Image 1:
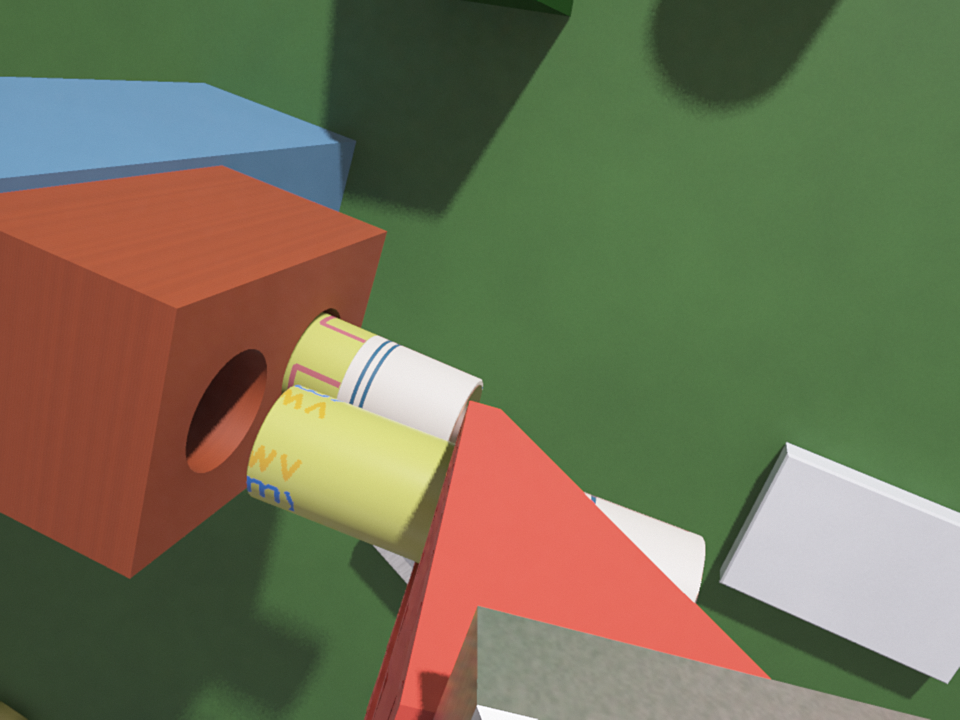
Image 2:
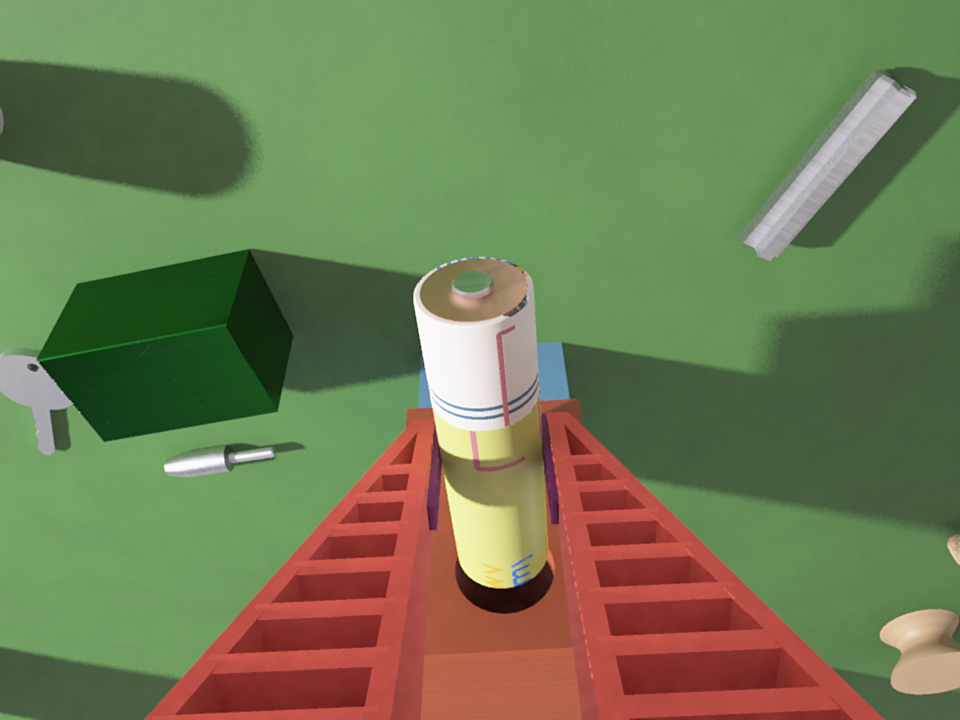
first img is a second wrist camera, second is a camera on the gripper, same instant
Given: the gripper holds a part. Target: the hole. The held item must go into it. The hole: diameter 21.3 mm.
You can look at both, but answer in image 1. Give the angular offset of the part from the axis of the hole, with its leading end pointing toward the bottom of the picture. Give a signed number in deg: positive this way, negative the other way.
+3
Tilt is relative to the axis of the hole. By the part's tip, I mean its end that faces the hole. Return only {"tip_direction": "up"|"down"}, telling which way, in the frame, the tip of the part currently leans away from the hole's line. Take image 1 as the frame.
{"tip_direction": "down"}
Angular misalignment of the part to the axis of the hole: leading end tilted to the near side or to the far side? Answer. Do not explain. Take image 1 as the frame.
Near side
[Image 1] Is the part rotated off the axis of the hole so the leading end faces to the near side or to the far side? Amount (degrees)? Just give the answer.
Near side, 2°
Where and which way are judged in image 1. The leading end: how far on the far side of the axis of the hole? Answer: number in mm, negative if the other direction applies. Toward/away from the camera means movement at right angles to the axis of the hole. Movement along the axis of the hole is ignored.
-2
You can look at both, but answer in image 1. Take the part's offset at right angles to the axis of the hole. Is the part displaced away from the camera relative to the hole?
No
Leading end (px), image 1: [275, 440]
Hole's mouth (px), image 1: [228, 411]
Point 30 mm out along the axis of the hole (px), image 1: [398, 488]
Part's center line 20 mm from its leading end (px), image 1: [395, 486]
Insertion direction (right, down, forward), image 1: [-0.91, -0.38, 0.17]
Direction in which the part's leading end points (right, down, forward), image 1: [-0.93, -0.34, 0.12]
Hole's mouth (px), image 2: [504, 568]
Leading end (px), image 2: [503, 550]
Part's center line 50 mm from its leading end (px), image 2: [481, 363]
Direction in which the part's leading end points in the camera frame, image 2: [0.09, 0.76, 0.64]
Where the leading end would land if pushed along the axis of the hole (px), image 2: [505, 576]
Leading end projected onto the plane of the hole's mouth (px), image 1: [221, 415]
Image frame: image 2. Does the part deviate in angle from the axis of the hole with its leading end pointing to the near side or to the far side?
Near side
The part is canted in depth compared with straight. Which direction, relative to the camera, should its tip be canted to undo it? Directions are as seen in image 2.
Away from the camera
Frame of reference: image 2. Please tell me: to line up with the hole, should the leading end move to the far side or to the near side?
Far side
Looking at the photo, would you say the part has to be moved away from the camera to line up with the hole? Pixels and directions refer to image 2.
Yes
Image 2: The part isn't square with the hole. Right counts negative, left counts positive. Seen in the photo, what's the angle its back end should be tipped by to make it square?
-2°
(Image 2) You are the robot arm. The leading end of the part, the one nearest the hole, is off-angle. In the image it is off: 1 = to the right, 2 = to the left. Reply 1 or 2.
1
